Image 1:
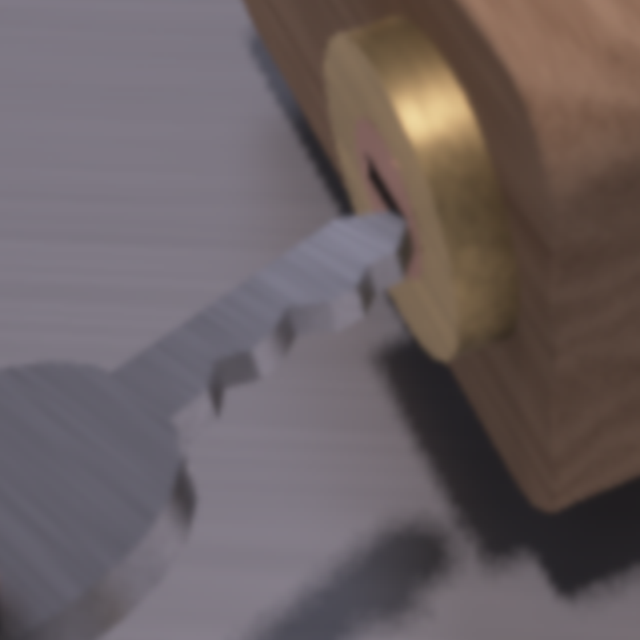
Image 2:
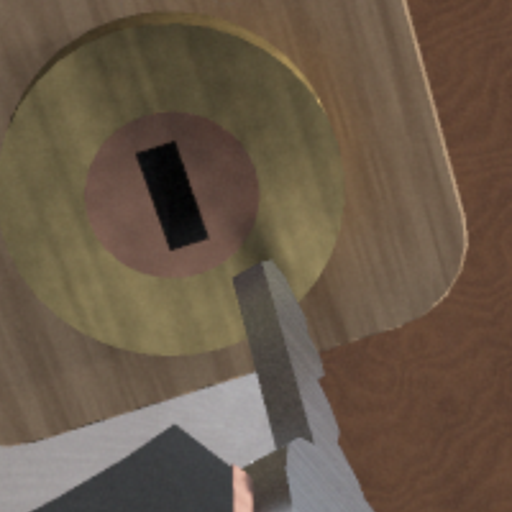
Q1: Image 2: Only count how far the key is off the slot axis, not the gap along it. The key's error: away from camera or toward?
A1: Away from the camera.
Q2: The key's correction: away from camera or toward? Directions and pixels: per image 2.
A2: Toward the camera.
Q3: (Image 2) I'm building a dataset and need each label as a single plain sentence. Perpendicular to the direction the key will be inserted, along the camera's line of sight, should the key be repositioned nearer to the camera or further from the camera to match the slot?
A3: It should be repositioned nearer to the camera.
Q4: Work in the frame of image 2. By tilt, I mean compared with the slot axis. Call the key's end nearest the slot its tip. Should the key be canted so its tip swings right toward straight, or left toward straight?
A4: Right
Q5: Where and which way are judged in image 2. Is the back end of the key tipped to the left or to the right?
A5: right
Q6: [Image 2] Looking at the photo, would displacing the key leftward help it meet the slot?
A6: Yes
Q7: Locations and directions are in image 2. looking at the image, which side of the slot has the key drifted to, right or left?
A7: right
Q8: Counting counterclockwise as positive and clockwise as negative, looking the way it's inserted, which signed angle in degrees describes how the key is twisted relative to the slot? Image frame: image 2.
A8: 14°
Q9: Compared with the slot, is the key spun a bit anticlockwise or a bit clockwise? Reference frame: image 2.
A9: anticlockwise
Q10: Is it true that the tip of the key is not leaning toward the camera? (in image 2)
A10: No
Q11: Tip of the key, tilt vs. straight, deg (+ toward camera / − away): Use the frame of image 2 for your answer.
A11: 19°
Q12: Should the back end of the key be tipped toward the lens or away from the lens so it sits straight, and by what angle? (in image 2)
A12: Toward the lens, 19°
